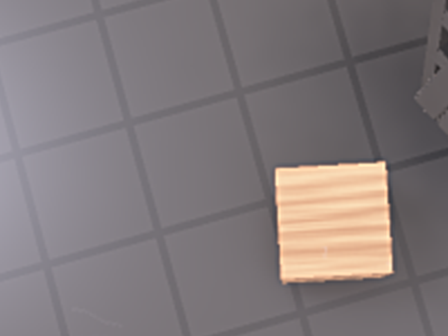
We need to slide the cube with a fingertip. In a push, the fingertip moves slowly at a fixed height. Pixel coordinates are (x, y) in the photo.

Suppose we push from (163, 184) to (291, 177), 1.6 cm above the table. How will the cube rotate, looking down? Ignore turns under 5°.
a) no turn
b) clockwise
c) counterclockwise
b

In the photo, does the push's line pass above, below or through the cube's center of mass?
Above it
